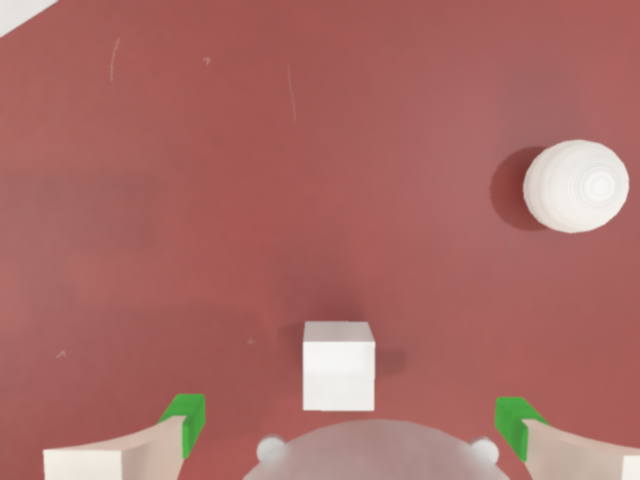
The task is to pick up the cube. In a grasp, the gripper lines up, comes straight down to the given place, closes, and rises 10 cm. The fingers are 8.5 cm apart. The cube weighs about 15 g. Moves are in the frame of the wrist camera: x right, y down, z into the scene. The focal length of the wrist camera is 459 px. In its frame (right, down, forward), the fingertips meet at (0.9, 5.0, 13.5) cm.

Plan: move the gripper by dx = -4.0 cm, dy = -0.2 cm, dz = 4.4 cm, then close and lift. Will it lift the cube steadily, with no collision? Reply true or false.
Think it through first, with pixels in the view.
Open fingertips: (130, 363) and (348, 365)
Their height above the table: 1.3 cm
Way in: a finger hits the cube at (370, 367).
Answer: false

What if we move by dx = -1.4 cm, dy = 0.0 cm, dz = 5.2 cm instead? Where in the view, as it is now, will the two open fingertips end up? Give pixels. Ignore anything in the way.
(203, 361) and (412, 364)

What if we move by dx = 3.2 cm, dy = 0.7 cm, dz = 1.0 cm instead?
(314, 418) and (584, 421)

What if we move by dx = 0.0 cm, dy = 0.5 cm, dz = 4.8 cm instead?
(235, 376) and (449, 378)

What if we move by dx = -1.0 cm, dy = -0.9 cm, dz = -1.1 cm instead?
(158, 391) and (473, 394)

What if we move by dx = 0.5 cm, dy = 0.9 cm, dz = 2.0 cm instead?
(234, 412) and (486, 415)

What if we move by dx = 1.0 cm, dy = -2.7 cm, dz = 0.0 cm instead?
(238, 316) and (527, 320)
